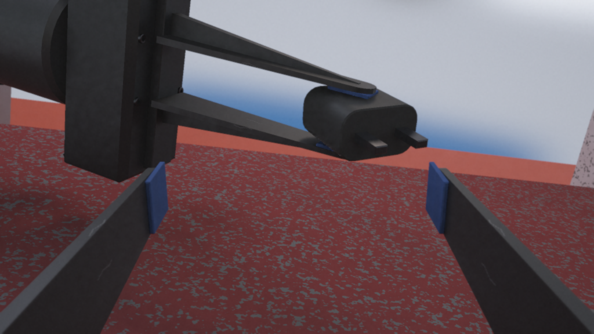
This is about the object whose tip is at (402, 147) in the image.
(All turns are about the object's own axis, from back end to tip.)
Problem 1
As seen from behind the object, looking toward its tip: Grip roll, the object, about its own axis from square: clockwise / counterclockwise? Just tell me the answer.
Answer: Clockwise
